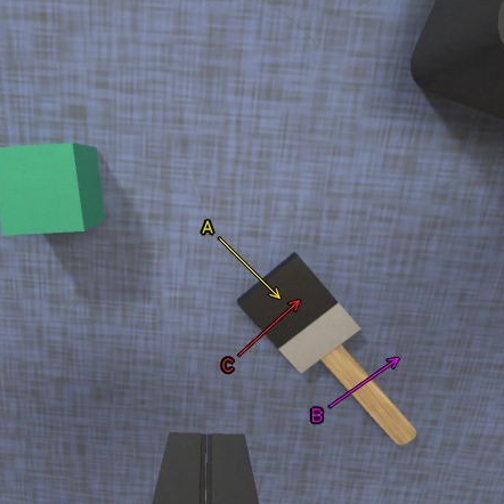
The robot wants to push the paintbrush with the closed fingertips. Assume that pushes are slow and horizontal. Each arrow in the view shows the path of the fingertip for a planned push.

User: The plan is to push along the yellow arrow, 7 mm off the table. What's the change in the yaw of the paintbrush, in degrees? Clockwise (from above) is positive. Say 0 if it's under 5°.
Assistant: 0
